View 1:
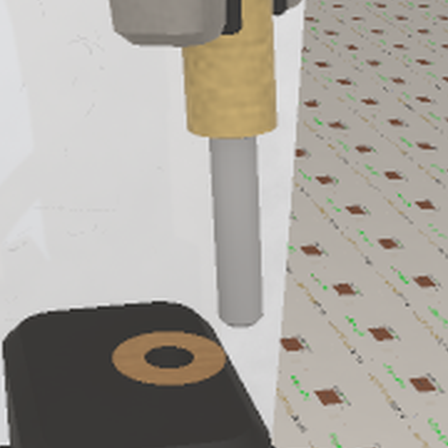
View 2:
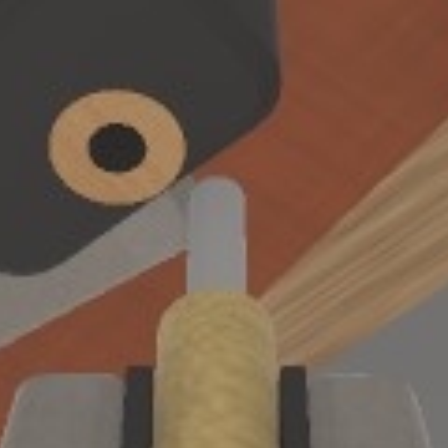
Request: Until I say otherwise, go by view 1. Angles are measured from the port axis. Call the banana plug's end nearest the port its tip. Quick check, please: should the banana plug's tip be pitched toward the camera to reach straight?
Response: No

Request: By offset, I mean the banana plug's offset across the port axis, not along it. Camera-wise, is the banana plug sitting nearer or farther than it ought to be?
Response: farther

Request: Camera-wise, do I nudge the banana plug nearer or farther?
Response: nearer

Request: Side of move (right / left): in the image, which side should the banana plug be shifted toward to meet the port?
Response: Left

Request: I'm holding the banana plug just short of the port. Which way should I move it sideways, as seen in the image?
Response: Left.

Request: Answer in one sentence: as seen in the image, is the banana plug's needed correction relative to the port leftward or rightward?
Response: Its needed correction is leftward.

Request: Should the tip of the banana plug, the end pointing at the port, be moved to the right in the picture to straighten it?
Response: No

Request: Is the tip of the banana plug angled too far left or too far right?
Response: Too far right

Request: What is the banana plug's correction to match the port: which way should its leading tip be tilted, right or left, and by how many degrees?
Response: Left, 4 degrees
